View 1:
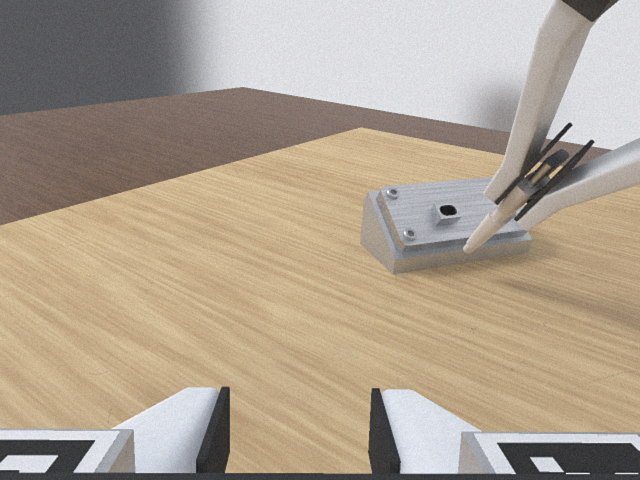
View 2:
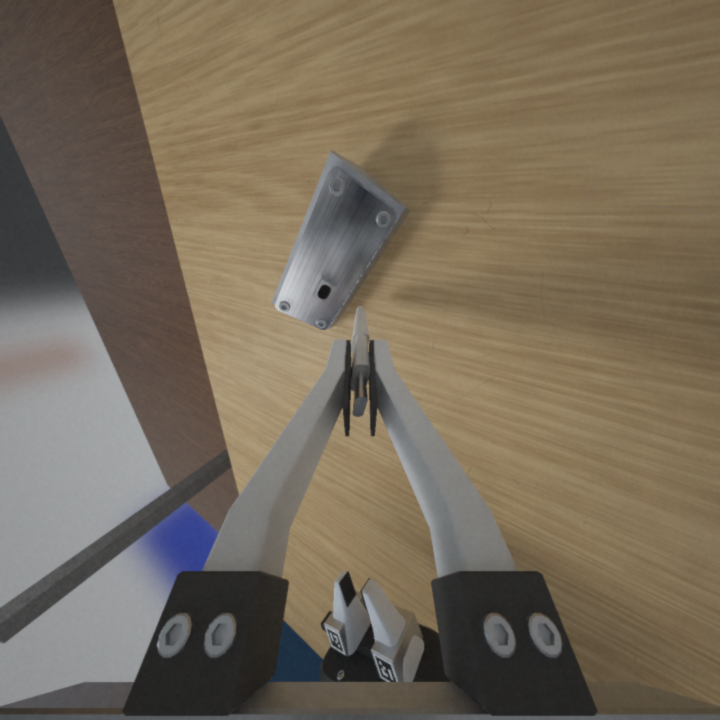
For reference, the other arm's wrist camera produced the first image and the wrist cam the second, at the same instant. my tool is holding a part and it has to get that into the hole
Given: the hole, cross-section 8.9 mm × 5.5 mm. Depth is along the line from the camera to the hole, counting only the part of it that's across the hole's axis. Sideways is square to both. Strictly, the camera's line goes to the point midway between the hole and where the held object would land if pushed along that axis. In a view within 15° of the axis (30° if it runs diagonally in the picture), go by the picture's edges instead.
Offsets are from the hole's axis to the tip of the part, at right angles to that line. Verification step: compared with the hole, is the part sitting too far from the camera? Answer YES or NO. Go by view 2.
YES
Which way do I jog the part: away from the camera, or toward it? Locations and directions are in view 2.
toward
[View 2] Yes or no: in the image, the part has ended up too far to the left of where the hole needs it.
No
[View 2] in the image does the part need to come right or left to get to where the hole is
left
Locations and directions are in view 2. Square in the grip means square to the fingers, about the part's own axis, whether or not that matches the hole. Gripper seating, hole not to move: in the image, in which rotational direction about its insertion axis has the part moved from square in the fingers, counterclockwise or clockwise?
Clockwise
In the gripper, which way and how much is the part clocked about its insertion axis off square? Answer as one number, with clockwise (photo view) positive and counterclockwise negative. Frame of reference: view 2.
9.2°
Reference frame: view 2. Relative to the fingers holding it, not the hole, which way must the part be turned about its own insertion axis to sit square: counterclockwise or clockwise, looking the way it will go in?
Counterclockwise
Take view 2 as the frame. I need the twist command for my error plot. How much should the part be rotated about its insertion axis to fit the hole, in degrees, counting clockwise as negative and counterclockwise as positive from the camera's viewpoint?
-21.9°
